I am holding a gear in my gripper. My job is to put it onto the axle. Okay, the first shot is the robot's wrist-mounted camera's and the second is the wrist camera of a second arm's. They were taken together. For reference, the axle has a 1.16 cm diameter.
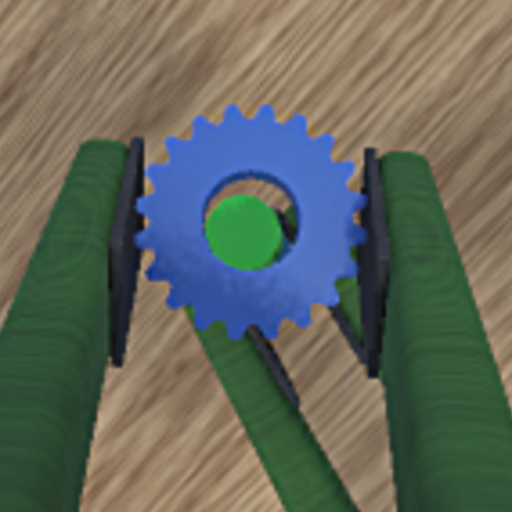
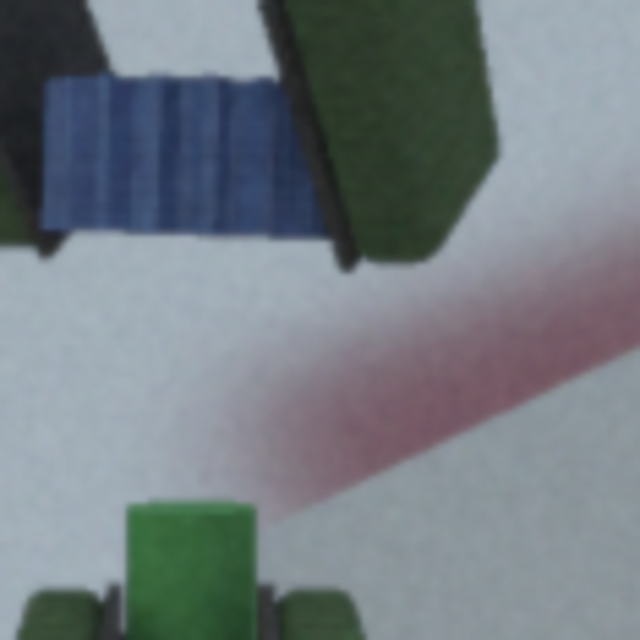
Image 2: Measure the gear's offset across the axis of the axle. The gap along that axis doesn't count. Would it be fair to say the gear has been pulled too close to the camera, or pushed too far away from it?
pulled
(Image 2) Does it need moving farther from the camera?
Yes.
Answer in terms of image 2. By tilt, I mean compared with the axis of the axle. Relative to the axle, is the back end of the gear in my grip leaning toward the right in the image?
Yes
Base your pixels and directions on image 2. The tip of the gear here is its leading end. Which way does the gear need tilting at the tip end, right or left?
Right
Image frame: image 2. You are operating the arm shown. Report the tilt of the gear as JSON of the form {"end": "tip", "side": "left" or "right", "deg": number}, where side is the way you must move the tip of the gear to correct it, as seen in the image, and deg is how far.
{"end": "tip", "side": "right", "deg": 2}
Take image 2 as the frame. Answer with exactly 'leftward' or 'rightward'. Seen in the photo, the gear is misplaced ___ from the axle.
rightward
